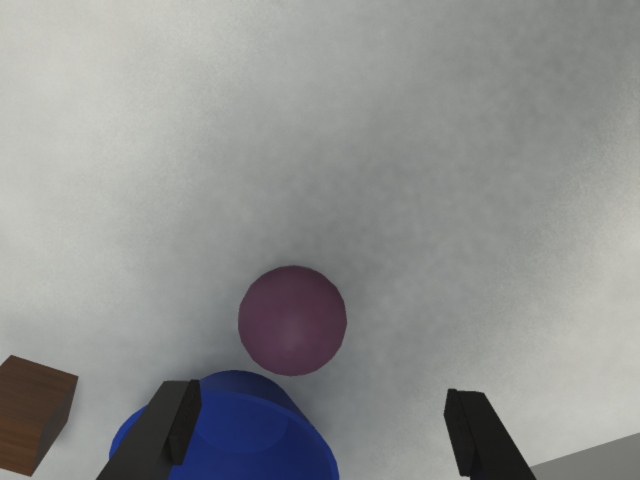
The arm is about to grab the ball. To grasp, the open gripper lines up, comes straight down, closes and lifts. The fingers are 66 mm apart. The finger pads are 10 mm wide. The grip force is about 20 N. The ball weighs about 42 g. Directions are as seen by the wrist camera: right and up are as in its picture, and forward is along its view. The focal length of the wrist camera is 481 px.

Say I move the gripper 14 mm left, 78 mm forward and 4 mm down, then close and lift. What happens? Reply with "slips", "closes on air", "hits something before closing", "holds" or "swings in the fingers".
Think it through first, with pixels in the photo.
Open fingertips: (213, 345) and (366, 350)
Their height above the table: 47 mm
Way in: clear.
The fingers overlap it by 4 mm from their tips.
They meet a corner or a slope.
That's too steep for friction to hold.
Answer: slips

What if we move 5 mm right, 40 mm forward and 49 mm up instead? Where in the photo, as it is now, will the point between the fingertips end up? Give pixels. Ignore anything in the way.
(335, 220)

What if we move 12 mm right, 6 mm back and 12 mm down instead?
(368, 449)

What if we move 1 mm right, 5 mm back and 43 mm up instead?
(324, 237)

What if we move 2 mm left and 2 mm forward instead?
(316, 394)

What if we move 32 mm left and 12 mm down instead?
(204, 440)

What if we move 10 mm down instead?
(322, 434)

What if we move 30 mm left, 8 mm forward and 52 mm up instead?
(218, 206)
